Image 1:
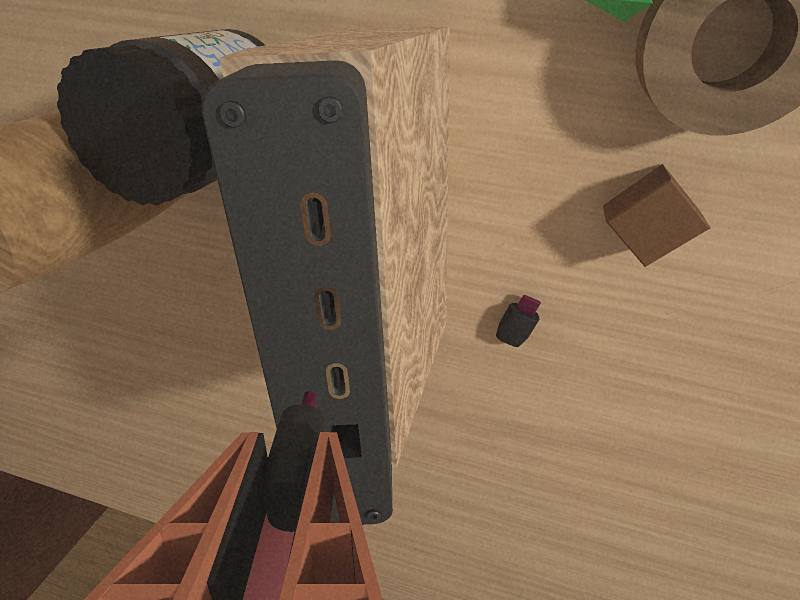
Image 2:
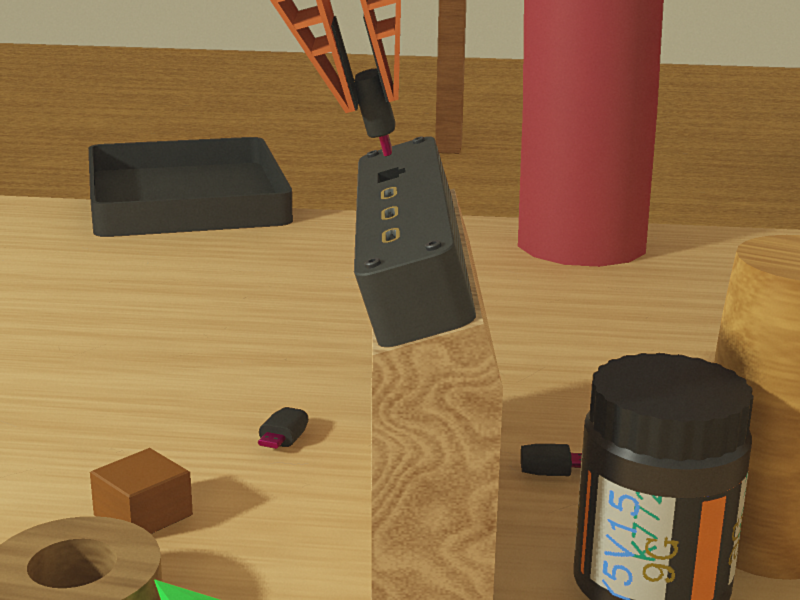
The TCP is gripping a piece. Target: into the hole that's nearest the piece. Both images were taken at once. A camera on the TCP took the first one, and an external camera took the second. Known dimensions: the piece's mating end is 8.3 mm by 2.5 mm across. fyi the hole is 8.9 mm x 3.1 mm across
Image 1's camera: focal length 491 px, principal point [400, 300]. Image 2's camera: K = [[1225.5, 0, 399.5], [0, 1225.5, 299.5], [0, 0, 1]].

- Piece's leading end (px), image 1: [311, 406]
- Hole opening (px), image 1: [338, 381]
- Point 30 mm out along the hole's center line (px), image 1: [325, 490]
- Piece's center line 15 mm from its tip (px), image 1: [297, 463]
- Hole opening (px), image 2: [388, 193]
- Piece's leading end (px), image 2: [388, 152]
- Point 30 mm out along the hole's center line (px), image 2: [359, 100]
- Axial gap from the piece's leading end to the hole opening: 13.8 mm
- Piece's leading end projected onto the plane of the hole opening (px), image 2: [401, 194]
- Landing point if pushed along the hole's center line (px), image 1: [318, 363]

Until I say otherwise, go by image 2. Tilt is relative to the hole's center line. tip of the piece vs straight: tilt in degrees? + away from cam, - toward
+2°

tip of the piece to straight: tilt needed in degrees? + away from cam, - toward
-2°

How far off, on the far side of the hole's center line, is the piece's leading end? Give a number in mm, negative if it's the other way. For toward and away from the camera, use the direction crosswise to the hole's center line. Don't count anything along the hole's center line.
-5.8

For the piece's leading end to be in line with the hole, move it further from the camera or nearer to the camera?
Further

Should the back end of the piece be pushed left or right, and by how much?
Left, 2°

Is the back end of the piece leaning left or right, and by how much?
Right, 2°
